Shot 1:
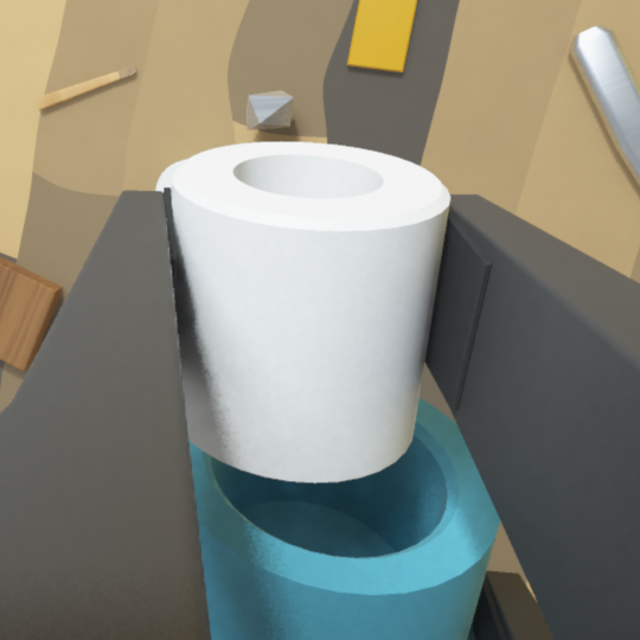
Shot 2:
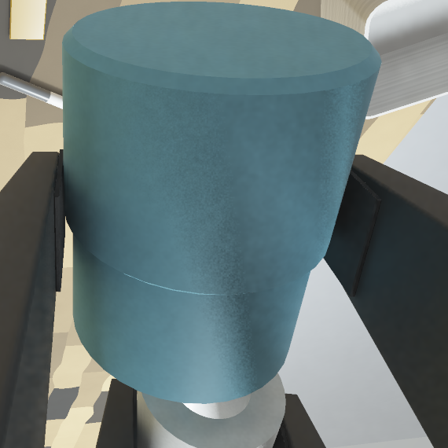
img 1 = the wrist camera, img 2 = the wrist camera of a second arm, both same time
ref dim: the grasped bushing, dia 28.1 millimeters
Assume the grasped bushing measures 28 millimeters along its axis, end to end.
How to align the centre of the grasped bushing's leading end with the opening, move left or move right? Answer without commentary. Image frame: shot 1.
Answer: right

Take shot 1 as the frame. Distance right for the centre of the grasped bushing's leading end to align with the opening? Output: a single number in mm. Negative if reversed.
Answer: 5.5

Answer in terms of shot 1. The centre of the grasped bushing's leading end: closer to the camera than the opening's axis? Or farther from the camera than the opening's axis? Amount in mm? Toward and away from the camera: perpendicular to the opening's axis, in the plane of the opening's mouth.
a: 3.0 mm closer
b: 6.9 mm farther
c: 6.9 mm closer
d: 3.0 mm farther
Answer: c

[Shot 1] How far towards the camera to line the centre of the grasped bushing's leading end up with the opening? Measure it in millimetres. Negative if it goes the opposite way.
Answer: -6.9

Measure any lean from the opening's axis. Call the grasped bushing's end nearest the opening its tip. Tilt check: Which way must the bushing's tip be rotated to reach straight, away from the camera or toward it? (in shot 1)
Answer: The tip must be rotated 5° away from the camera.
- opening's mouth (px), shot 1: (326, 458)
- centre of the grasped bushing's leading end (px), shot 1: (286, 403)
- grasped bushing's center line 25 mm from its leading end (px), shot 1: (304, 201)
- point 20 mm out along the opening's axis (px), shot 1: (345, 328)
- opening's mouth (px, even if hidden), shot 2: (177, 311)
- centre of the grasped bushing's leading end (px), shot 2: (210, 381)
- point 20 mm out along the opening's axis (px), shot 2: (169, 381)
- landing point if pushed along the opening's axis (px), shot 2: (219, 334)
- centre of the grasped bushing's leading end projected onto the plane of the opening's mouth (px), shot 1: (276, 486)

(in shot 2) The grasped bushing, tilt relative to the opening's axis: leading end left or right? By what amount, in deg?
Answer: right, 1°

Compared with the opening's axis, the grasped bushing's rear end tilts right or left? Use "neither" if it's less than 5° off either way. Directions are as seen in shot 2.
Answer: neither
